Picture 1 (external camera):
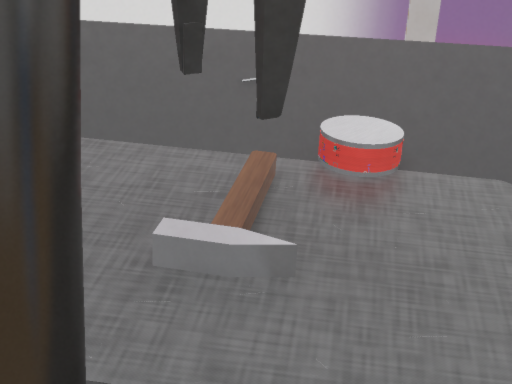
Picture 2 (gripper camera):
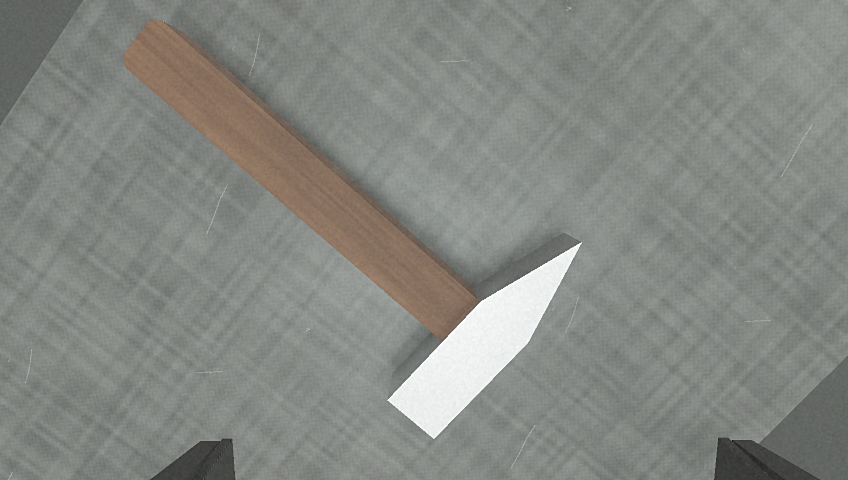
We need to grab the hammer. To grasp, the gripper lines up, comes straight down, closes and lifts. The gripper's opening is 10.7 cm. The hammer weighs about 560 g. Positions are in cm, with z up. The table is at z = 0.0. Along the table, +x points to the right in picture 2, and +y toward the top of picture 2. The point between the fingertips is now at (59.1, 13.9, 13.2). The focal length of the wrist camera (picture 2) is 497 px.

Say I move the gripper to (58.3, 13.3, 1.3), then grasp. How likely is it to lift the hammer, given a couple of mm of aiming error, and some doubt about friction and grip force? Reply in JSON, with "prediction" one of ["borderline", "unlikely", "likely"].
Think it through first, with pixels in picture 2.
Open fingertips: (317, 323) and (548, 322)
Their height above the table: 1.3 cm
Way in: clear.
The fingers overlap it by 1.5 cm from their tips.
Width at the pads: 5.8 cm
Once gripped, the pads press on it about 30° from head-on.
Weight: about 560 g
Center of mass: (458, 324), 0.6 cm horizontally from the middle of where it's gripped
The pads can hold that.
Answer: {"prediction": "likely"}

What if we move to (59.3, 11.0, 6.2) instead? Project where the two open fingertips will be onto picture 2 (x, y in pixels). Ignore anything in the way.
(317, 425) and (604, 424)
